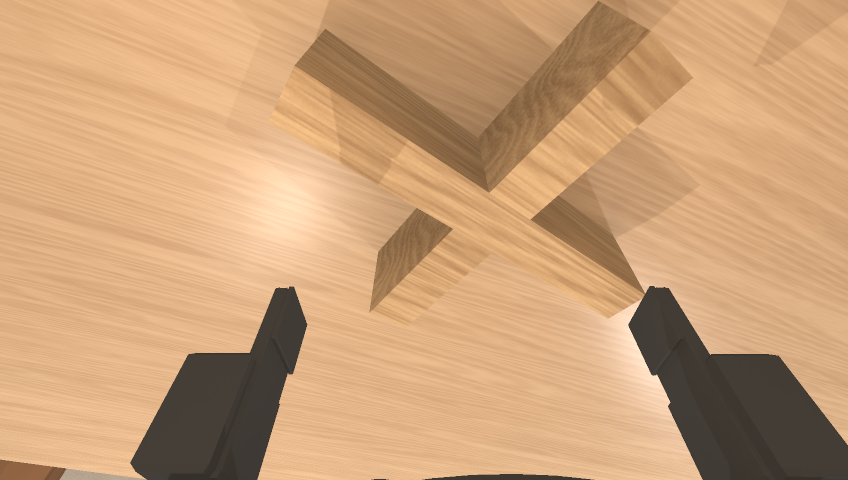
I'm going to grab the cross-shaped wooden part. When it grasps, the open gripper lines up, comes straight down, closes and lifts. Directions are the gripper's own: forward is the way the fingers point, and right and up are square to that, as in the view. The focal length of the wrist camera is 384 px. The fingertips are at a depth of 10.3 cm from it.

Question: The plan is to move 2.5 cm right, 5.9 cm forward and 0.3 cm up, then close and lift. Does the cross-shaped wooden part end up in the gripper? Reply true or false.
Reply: true
